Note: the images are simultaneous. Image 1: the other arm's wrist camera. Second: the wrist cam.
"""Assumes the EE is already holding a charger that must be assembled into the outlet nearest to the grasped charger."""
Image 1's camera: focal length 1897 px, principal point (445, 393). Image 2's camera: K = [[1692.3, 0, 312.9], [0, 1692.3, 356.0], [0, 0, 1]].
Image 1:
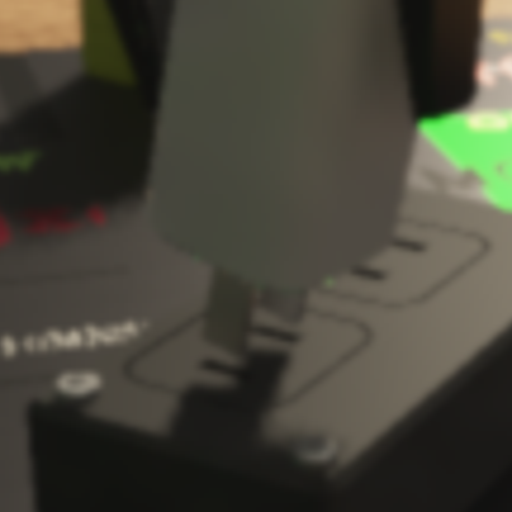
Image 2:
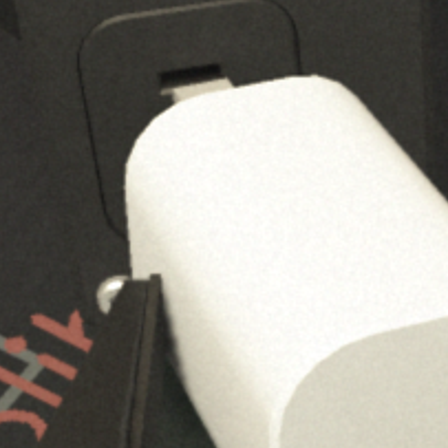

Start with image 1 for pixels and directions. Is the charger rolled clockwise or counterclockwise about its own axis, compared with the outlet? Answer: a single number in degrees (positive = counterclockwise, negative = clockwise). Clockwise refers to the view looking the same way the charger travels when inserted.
-4
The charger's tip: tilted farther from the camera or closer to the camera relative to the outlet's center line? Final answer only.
farther
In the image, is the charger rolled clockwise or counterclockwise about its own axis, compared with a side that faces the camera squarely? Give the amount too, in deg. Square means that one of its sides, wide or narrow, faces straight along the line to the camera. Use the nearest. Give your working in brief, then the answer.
Across its tip, its midline runs from (233, 322) to (270, 341)
Square to the camera, that would run from (228, 327) to (275, 336)
So it's rolled about 31° clockwise
Answer: 31° clockwise
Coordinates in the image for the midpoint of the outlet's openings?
(251, 350)
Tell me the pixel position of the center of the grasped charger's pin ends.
(251, 331)
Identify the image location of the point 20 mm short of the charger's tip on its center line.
(276, 200)
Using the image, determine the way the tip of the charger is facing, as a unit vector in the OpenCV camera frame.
[-0.21, 0.83, 0.52]
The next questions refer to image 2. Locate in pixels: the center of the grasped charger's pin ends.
(201, 137)
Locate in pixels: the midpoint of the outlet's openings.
(198, 126)
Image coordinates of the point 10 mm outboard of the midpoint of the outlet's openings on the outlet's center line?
(209, 172)
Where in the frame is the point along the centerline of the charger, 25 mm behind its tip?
(279, 251)
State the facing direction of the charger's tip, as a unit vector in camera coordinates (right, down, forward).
[-0.37, -0.56, 0.74]
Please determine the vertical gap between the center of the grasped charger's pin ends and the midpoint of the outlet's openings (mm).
2.7
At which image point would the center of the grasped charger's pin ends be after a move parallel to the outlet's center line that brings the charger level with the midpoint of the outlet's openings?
(199, 125)
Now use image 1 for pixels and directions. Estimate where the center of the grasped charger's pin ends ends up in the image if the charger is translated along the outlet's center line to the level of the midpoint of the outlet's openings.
(252, 350)
